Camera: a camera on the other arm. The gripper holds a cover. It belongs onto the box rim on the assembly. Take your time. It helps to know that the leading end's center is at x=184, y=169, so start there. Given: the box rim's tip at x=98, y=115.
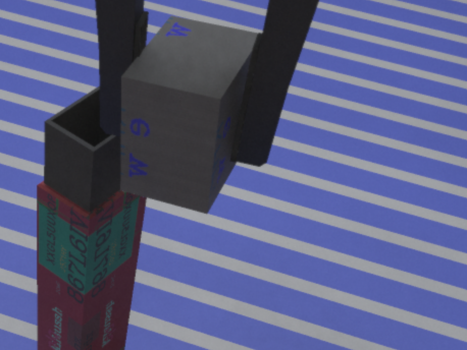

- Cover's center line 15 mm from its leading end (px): x=190, y=103
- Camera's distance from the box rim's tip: 17.9 cm
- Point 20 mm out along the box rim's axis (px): x=105, y=30
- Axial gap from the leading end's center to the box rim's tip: 0.001 m
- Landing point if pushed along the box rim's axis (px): x=183, y=174
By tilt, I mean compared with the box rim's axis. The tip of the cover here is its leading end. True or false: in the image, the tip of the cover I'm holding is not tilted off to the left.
True
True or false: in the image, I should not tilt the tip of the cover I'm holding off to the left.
False
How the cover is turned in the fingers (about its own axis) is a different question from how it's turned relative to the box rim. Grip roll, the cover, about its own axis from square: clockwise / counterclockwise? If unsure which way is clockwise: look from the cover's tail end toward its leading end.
Clockwise
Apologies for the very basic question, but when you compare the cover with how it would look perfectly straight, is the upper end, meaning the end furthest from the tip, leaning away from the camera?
Yes
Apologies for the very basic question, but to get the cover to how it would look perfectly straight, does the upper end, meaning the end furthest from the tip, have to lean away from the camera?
No
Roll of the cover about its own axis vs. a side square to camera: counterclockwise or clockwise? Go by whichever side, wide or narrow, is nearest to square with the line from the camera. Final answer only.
Clockwise
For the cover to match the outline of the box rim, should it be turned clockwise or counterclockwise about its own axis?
Clockwise
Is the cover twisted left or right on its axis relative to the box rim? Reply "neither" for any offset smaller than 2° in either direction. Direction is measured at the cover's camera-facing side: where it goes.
Right
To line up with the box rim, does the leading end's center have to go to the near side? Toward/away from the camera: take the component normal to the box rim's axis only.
No
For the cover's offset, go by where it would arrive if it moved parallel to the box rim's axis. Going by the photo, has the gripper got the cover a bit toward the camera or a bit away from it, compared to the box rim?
A bit toward the camera, 16 mm.
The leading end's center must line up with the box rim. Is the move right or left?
Left
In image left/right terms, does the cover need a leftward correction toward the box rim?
Yes
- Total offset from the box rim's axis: 0.025 m
